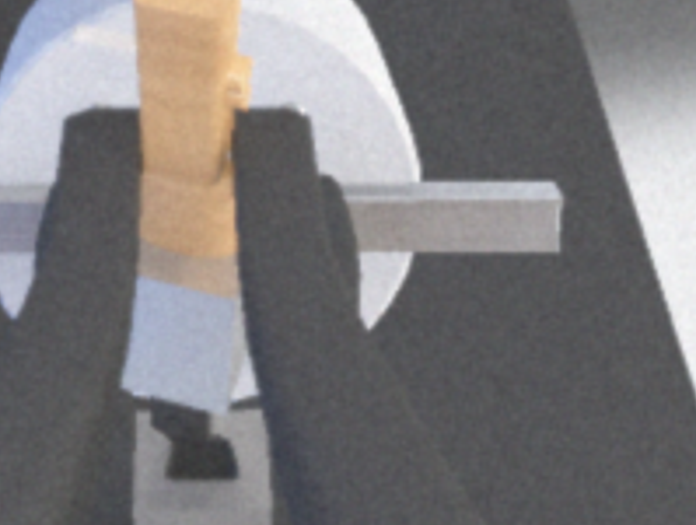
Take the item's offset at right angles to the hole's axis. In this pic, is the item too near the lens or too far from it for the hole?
Too far
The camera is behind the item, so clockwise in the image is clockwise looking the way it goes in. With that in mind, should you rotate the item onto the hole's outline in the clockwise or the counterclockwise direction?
Rotate it in the counterclockwise direction.
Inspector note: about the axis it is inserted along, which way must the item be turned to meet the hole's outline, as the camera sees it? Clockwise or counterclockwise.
counterclockwise
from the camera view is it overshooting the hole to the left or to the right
to the left
